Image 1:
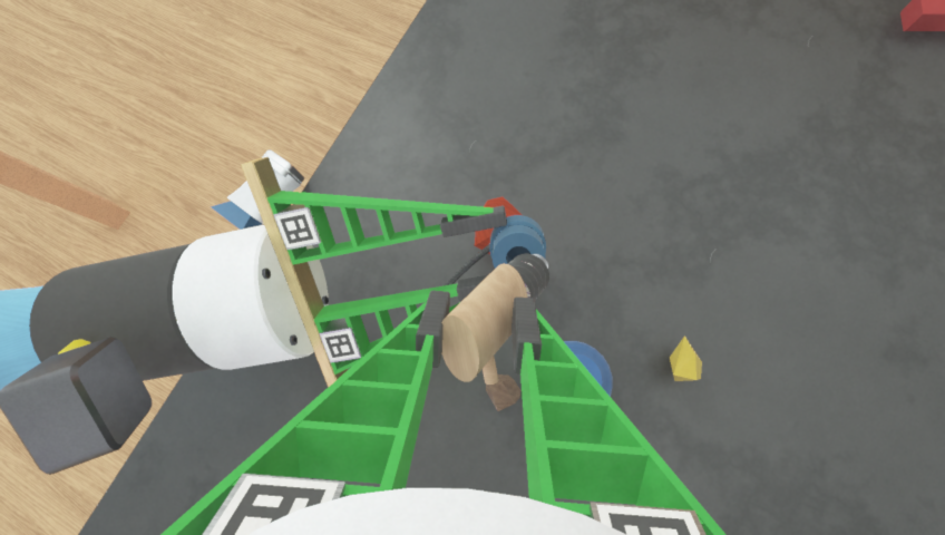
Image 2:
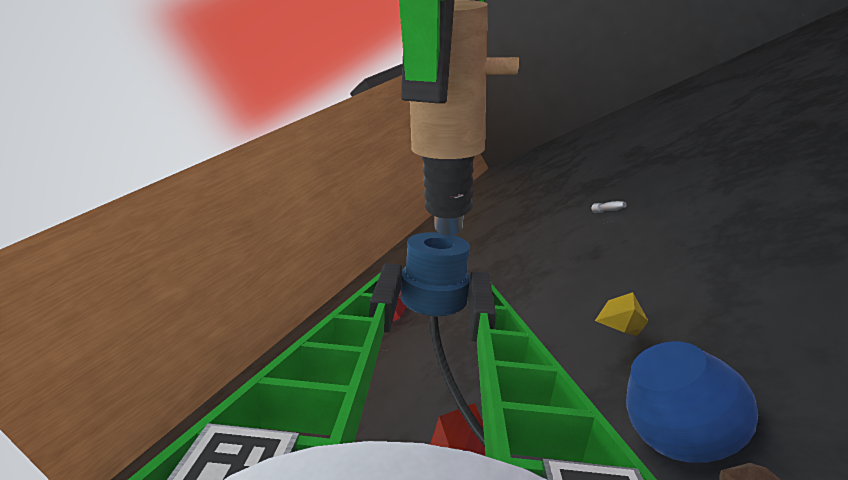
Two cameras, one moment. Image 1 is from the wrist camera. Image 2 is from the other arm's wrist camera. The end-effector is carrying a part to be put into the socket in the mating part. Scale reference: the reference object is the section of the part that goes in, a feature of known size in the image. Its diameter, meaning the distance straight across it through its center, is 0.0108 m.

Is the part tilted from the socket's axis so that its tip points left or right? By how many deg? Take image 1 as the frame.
right, 21°
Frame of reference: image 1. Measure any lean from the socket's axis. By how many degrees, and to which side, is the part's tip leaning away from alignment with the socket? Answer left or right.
21 degrees, right
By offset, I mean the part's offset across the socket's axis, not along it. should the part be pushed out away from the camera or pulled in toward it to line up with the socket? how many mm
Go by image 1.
pulled in toward the camera, 3 mm
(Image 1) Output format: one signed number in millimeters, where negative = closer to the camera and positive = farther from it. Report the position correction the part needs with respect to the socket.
-3
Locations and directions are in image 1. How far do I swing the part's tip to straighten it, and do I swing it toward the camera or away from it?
5°, toward the camera
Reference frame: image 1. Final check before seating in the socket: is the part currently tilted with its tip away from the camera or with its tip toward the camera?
It is tilted with its tip 5° away from the camera.
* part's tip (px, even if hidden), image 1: [536, 265]
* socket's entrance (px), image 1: [518, 258]
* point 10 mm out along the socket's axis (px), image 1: [519, 266]
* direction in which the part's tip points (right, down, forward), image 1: [0.41, -0.32, 0.85]
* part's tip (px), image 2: [448, 226]
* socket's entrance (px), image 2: [438, 243]
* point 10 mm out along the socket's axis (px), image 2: [441, 217]
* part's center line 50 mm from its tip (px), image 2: [447, 99]
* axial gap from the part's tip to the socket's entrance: 4 mm
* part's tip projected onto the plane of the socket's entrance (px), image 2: [447, 237]
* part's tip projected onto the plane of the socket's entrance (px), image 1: [535, 262]
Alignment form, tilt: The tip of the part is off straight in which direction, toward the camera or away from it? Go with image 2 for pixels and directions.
The tip is off straight by 21° away from the camera.
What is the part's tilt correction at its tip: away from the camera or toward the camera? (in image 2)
The tip needs 21° toward the camera.
